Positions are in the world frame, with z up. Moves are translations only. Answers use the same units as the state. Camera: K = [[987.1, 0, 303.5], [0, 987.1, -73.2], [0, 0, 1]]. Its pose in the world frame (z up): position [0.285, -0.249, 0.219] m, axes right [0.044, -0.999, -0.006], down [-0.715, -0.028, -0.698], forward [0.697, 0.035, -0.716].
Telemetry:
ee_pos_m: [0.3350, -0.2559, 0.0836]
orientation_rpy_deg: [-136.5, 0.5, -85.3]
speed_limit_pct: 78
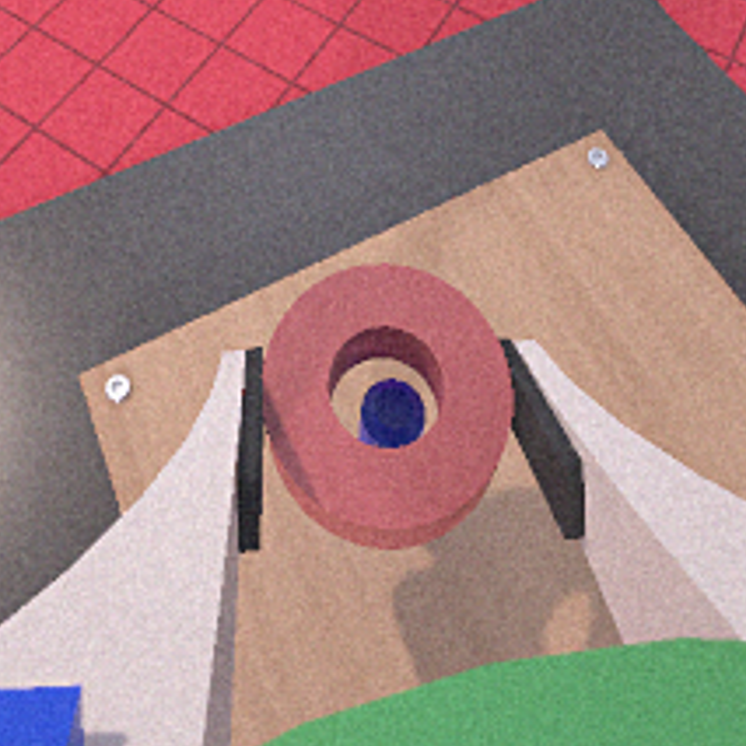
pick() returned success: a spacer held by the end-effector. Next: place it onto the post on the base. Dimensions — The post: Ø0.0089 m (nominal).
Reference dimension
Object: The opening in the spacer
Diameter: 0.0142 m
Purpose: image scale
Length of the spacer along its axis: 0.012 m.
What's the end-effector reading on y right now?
-0.2559 m
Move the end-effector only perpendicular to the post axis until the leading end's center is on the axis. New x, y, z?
[0.3367, -0.2575, 0.0836]
